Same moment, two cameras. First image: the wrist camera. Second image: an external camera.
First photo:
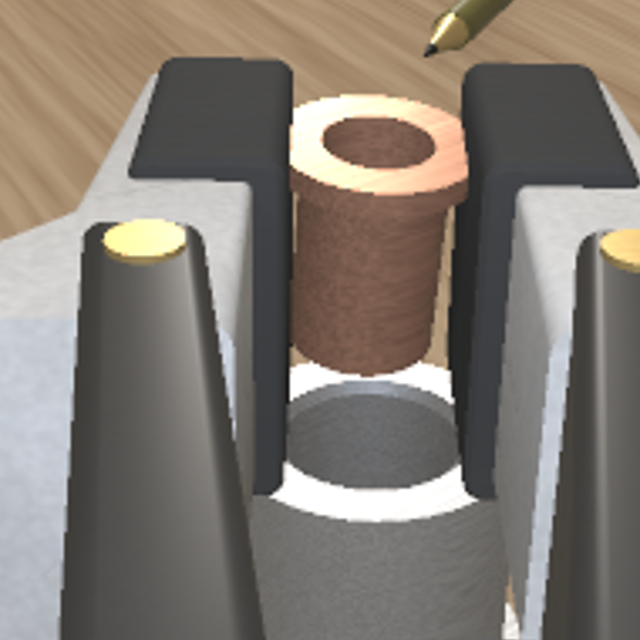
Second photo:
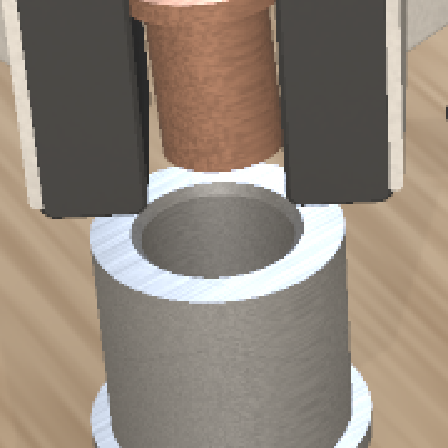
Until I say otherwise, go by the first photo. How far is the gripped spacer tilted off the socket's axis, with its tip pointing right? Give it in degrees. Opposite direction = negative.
-3

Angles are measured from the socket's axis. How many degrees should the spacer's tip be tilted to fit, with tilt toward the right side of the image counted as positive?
3°

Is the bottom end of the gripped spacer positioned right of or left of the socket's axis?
left

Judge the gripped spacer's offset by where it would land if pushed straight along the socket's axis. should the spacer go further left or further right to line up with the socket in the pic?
further right

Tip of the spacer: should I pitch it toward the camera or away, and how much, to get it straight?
Toward, 5°

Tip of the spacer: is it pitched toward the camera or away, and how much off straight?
Away, 5°
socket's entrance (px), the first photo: (371, 431)
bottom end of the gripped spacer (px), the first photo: (360, 333)
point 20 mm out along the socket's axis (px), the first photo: (379, 216)
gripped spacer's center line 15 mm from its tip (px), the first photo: (375, 171)
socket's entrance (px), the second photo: (217, 228)
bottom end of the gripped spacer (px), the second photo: (223, 144)
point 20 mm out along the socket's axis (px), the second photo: (203, 46)
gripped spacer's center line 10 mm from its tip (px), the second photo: (211, 46)
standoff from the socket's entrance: 9 mm
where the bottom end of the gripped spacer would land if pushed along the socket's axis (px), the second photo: (229, 227)
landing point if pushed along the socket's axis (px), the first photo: (357, 431)
